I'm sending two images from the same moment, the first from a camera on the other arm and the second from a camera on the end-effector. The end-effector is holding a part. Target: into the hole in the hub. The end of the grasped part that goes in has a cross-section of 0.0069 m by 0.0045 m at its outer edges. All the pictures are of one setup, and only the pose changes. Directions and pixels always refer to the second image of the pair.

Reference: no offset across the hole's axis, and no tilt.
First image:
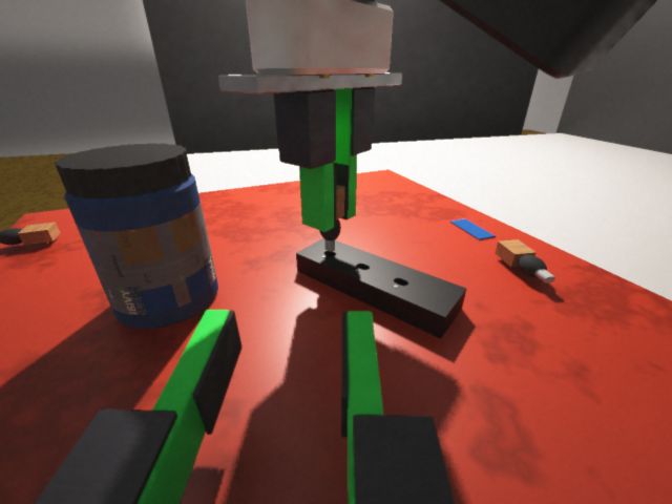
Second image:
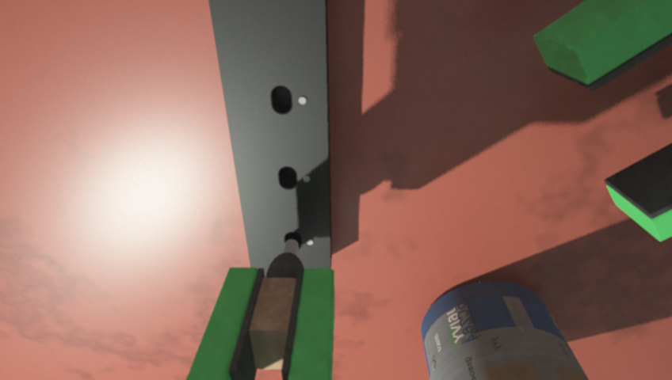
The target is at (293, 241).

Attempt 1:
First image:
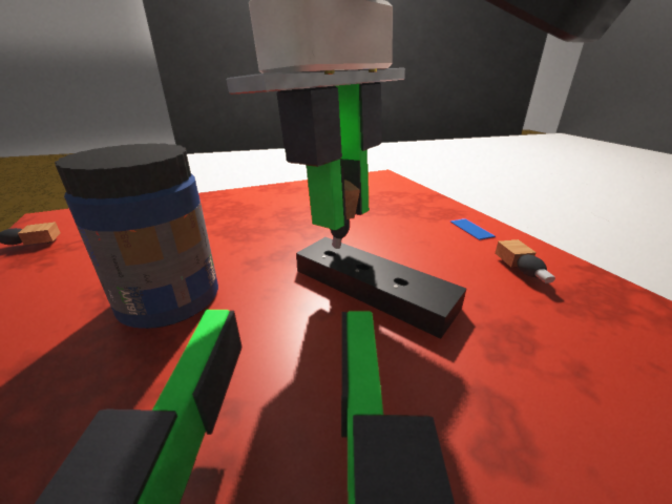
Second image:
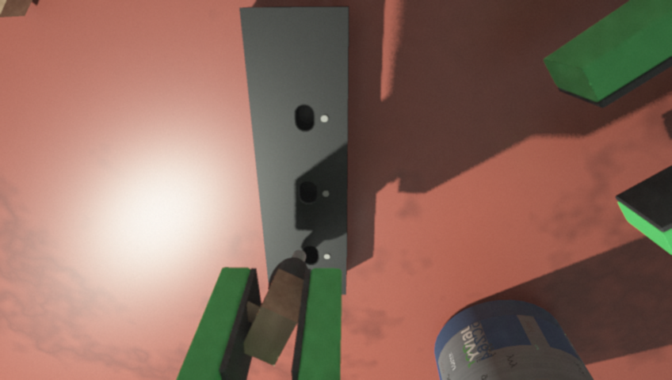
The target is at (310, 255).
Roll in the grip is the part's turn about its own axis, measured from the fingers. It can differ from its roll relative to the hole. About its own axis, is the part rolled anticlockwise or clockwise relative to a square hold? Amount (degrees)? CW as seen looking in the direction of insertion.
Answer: Clockwise, 25°
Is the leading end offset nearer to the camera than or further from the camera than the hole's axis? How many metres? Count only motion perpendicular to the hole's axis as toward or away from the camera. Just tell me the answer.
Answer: Nearer, 0.0012 m
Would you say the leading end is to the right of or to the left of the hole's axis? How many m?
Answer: Left, 0.0040 m
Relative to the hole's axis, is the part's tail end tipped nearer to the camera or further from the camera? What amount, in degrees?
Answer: Nearer, 8°
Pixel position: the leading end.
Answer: (298, 258)

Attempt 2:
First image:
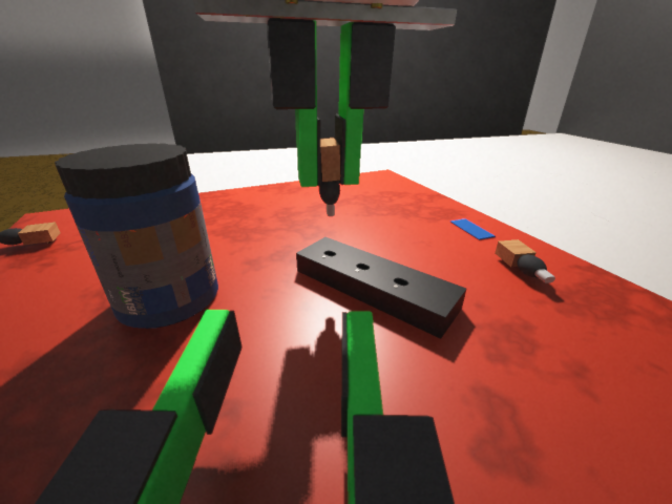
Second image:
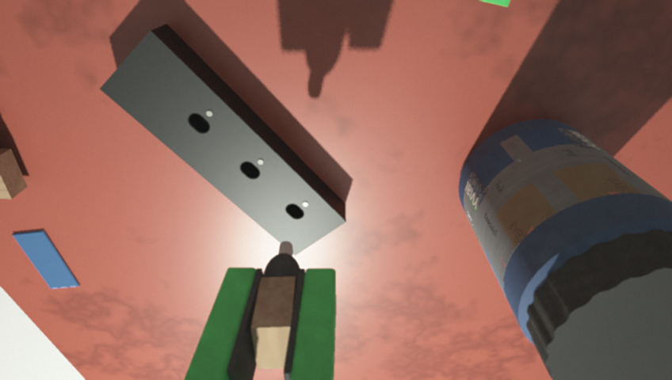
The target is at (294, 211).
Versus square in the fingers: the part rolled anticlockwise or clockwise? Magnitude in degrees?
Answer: 0°
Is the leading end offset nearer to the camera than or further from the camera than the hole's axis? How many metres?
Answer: Nearer, 0.0043 m
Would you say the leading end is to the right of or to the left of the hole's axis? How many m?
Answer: Left, 0.0007 m
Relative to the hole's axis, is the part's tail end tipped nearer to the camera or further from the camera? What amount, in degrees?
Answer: Nearer, 4°
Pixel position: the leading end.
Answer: (286, 248)

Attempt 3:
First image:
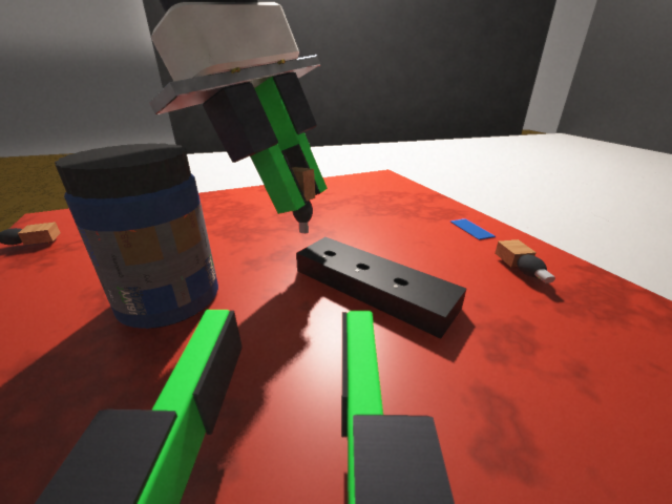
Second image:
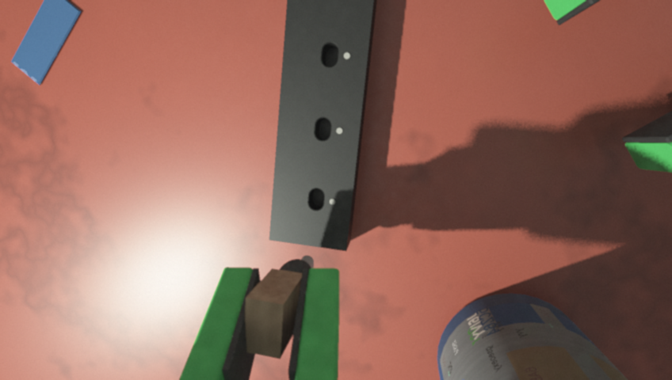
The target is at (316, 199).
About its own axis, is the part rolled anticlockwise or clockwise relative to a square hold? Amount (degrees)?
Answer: Clockwise, 5°
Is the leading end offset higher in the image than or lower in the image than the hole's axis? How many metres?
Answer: Lower, 0.0211 m
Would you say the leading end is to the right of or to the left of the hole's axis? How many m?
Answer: Left, 0.0015 m
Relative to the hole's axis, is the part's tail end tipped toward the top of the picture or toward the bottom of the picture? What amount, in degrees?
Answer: Down, 4°
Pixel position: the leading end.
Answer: (307, 264)
